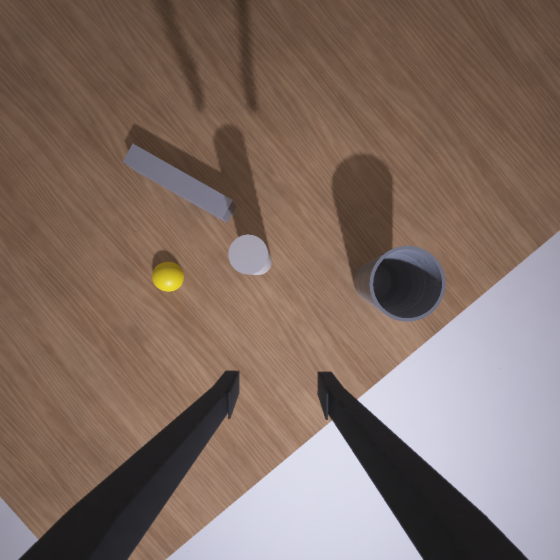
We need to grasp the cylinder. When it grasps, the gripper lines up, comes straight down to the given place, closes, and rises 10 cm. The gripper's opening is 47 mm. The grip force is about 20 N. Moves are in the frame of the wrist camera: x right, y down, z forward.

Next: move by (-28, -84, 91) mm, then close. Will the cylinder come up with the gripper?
Yes

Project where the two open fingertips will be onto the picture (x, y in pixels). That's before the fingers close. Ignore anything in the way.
(228, 257) and (274, 258)

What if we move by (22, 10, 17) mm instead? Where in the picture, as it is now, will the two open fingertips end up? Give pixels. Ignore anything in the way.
(276, 385) and (345, 385)

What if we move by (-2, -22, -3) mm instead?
(236, 346) and (315, 347)

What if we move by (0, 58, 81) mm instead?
(254, 404) and (303, 404)

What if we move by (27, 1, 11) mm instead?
(283, 375) and (355, 376)
